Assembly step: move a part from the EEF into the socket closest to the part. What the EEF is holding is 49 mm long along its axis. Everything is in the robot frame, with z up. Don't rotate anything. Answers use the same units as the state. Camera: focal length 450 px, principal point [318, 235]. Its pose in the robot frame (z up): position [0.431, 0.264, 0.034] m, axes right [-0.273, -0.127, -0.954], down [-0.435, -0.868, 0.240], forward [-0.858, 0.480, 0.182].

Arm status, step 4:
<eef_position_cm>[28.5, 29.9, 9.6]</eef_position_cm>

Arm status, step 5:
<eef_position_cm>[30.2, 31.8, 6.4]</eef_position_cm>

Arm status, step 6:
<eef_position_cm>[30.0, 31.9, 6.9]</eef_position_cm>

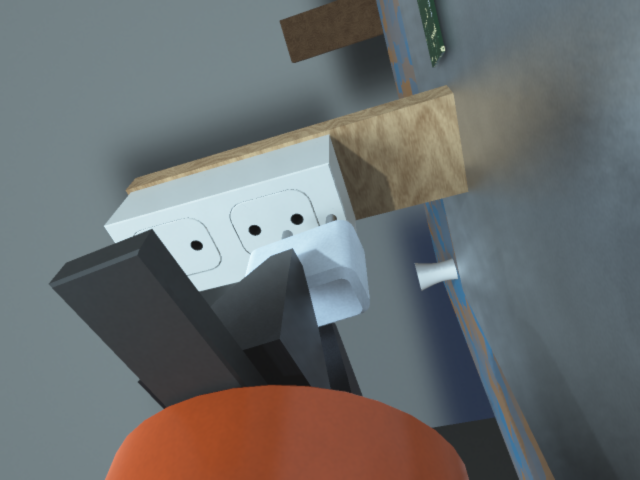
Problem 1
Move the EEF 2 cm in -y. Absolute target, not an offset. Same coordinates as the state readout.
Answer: [30.0, 29.9, 6.9]
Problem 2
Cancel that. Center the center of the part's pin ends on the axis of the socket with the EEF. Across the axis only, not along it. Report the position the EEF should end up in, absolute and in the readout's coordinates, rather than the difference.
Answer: [29.9, 31.9, 8.5]
